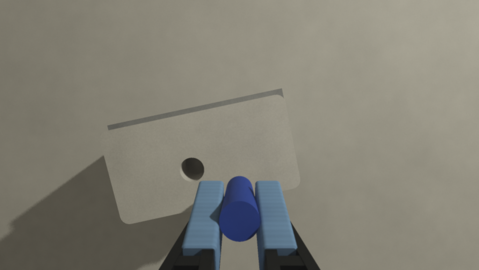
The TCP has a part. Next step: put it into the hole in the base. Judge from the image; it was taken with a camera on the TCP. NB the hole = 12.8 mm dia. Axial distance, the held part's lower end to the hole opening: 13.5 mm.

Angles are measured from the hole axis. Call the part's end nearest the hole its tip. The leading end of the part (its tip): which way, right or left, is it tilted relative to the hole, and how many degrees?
Right, 1.7°
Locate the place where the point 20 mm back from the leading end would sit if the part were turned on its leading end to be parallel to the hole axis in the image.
[240, 204]
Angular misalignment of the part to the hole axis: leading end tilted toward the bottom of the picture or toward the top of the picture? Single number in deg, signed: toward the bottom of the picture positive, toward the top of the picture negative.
4.2
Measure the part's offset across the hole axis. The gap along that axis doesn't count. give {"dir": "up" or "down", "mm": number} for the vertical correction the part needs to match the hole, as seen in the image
{"dir": "up", "mm": 6.4}
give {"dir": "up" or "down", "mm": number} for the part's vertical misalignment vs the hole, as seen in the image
{"dir": "down", "mm": 6.4}
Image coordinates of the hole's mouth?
[192, 169]
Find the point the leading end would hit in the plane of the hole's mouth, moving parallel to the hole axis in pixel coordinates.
[238, 181]
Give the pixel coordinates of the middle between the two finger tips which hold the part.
[239, 197]
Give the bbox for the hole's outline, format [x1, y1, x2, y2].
[179, 157, 204, 181]
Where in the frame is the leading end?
[239, 189]
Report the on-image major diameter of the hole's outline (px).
25
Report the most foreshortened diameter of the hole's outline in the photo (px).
24
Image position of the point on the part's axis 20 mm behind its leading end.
[239, 200]
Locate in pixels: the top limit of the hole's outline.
[191, 157]
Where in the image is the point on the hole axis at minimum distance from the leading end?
[187, 176]
